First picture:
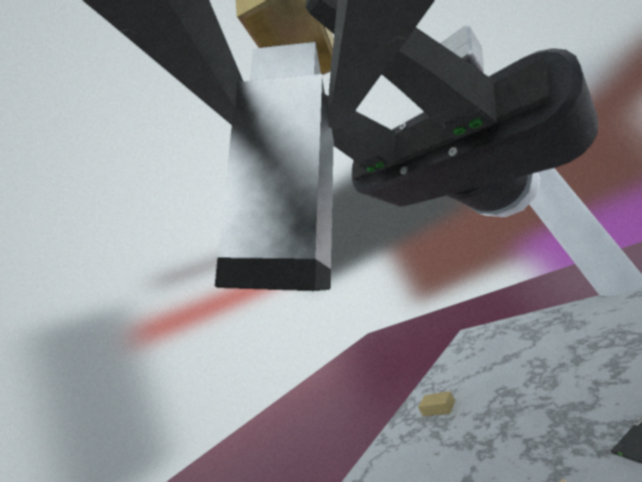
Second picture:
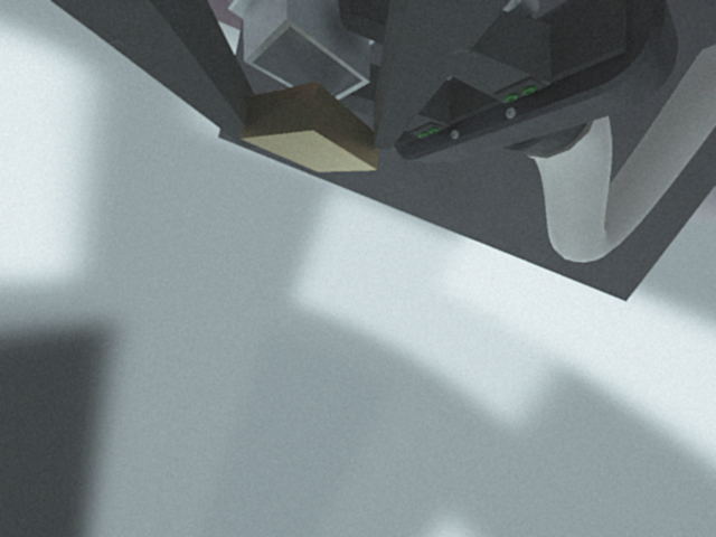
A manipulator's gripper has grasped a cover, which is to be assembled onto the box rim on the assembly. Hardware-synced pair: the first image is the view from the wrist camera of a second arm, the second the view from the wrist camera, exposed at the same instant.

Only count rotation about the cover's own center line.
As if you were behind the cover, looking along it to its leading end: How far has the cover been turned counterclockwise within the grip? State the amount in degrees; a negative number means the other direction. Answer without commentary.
+31
